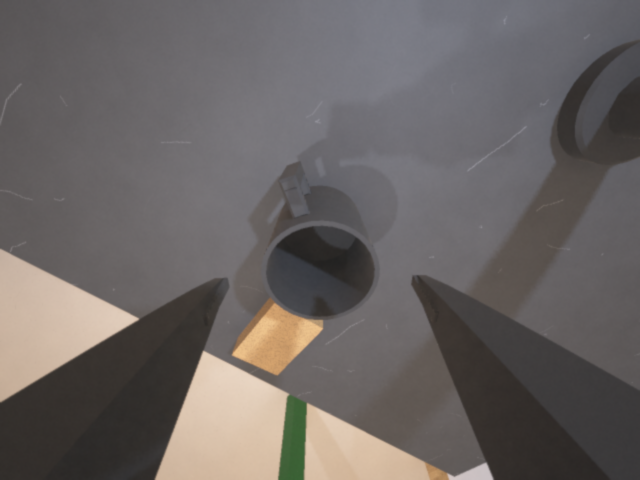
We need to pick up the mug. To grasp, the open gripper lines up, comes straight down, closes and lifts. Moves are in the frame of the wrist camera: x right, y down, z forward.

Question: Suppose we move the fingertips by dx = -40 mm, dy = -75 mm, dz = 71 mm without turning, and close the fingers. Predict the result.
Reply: A finger catches its edge, and pushes it aside.

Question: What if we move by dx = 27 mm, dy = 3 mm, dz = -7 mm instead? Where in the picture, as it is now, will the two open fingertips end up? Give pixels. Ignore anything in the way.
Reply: (288, 291) and (483, 288)

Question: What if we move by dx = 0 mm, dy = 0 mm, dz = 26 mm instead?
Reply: (246, 274) and (394, 271)
